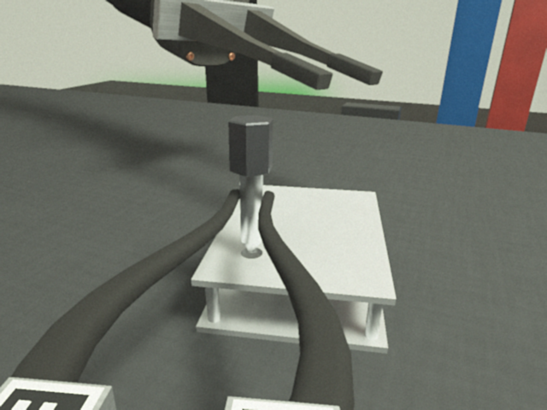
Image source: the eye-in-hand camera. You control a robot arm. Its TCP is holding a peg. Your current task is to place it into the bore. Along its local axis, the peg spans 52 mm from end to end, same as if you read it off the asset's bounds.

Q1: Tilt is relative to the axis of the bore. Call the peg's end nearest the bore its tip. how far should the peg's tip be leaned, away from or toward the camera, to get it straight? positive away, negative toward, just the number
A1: +1.7°
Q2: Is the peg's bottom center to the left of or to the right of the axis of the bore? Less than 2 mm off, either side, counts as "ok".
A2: ok
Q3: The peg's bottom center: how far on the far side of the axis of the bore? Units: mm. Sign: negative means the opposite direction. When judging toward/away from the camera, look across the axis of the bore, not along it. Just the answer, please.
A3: -1.3
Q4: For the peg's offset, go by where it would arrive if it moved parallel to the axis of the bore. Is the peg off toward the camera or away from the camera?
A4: toward the camera
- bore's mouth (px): (251, 252)
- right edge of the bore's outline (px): (262, 252)
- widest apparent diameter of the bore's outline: 22 px
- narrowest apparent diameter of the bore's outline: 12 px
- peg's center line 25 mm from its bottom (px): (251, 191)
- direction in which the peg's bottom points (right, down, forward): [-0.02, 0.92, 0.40]
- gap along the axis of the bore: 2.0 mm
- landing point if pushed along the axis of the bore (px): (251, 254)
